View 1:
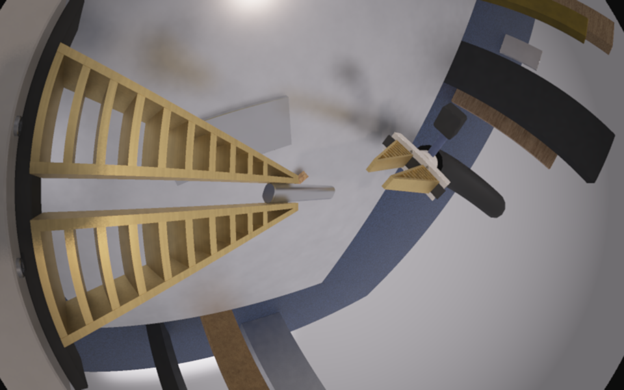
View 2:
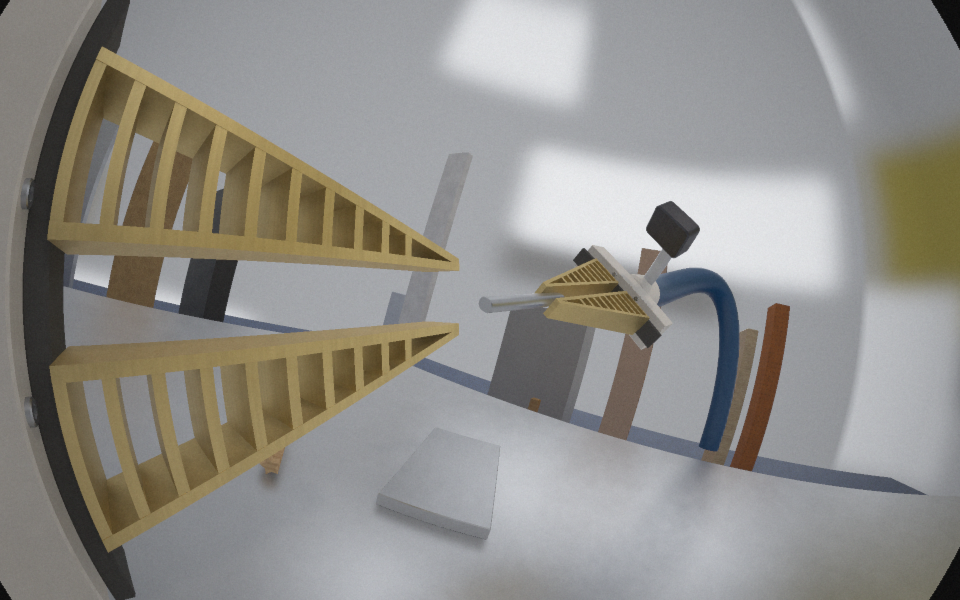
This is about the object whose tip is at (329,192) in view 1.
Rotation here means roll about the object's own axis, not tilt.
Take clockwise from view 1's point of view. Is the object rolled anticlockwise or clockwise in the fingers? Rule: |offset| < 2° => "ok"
Clockwise
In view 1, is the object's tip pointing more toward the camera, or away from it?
Away
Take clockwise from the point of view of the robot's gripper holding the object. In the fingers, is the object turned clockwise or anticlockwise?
Clockwise
